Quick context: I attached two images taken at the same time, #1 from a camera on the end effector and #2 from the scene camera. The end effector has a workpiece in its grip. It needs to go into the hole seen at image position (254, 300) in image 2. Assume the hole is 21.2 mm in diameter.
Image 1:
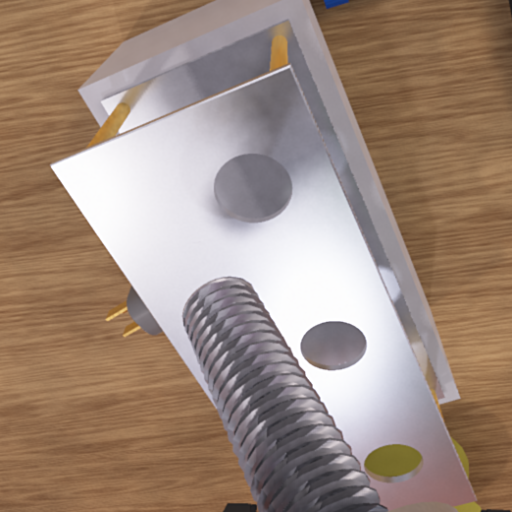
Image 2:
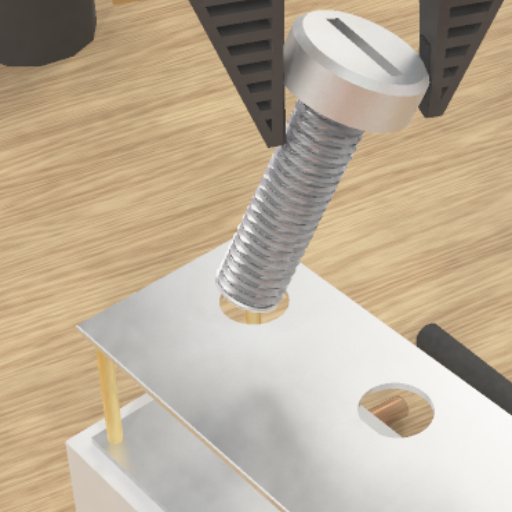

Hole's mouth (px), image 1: (253, 189)
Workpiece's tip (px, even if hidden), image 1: (219, 307)
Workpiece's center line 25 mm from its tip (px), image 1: (256, 381)
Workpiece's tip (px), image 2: (246, 291)
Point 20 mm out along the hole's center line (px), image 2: (252, 249)
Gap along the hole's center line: 23 mm
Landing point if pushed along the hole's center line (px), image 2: (249, 351)
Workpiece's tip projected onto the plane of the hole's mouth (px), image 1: (227, 252)
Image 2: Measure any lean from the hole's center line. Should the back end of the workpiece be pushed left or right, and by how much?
Left, 24°
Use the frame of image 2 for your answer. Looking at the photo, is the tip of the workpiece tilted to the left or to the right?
To the left.
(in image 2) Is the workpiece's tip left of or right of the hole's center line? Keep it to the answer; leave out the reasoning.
Left
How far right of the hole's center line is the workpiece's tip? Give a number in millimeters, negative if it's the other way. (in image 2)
-2
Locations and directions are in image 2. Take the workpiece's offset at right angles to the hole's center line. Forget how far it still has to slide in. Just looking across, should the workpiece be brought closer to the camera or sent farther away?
farther away
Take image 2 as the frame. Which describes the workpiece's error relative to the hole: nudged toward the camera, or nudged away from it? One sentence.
It's nudged toward the camera.
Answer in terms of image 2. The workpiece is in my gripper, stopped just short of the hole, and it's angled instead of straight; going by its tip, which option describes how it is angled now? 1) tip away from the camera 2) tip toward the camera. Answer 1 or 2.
2
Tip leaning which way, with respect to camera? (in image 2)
Toward the camera.
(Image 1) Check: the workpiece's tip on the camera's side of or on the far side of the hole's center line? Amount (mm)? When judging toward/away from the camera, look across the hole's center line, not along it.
21 mm to the far side
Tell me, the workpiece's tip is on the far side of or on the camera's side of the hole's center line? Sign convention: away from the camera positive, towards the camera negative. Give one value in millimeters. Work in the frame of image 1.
21
